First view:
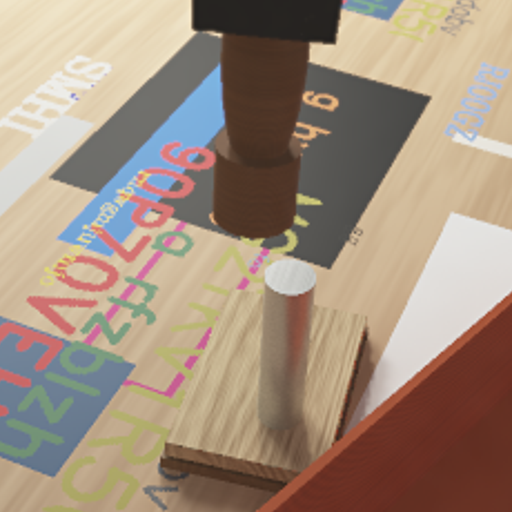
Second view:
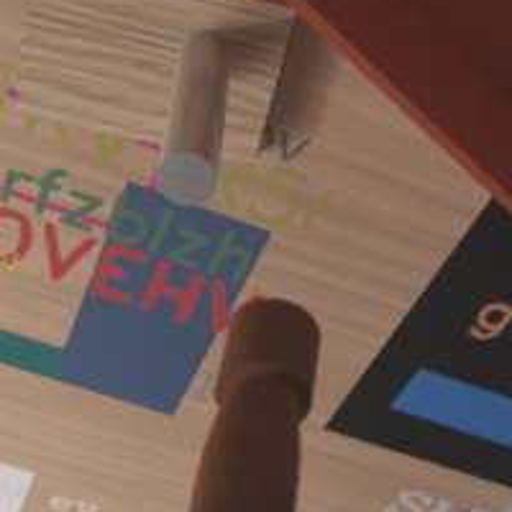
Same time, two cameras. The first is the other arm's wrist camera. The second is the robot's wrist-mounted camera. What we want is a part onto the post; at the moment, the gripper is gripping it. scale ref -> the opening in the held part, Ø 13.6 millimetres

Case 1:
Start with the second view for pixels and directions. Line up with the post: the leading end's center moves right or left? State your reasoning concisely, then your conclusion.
Leading end at (274, 333), post at (187, 180)
Gap along the axis ≈ 35.5 mm
Pushed straight on, it lands at (279, 219)
Its miss has a component of 95.7 px right
Scale that way ≈ 4.75 px/mm
Offset = 95.7 / 4.75 = 20.1 mm
Answer: Left
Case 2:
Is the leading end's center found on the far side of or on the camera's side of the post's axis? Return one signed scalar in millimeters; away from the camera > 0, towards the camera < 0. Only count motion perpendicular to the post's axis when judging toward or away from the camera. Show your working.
The second view: leading end at (274, 333), post at (187, 180)
The first view: leading end at (253, 215), post at (290, 276)
Let g be the gap along the axis, d the offset away from the second view's camera, and s the offset to the right in the second view
s ≈ 20.2 mm
In the second view it looks 25.2 mm out along the axis: 0.57 g + 0.82 d - 0.07 s = 25.2
In the first view it looks 12.4 mm out along the axis: 0.73 g + 0.03 d - 0.68 s = 12.4
Solving: g = 35.5 mm, d = 7.8 mm
Answer: 7.8
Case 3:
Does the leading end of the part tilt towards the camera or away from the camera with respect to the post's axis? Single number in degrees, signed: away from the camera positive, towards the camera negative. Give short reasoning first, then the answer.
Leading end at (274, 333)
30 mm back along its center line: (252, 451)
If it were straight, that would be at (269, 454)
The difference has a component of 1.5 px towards the camera
At about 3.83 px/mm, that's 1.5 / 3.83 = 0.4 mm
Its back end leans asin(0.4 / 30) = 1° that way, so its leading end points away from the camera
Answer: 1
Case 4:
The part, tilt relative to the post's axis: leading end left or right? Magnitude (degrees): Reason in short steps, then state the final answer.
Leading end at (274, 333)
30 mm back along its center line: (252, 451)
If it were straight, that would be at (269, 454)
The difference has a component of 17.0 px left
At about 5.93 px/mm, that's 17.0 / 5.93 = 2.9 mm
Its back end leans asin(2.9 / 30) = 6° that way, so its leading end points right
Answer: Right, 6 degrees
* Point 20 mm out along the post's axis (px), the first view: (295, 215)
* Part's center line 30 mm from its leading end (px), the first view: (262, 89)
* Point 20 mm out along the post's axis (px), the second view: (177, 239)
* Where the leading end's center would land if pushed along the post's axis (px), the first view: (248, 331)
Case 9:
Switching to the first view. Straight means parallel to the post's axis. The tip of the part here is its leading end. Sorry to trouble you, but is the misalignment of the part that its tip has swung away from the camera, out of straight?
No
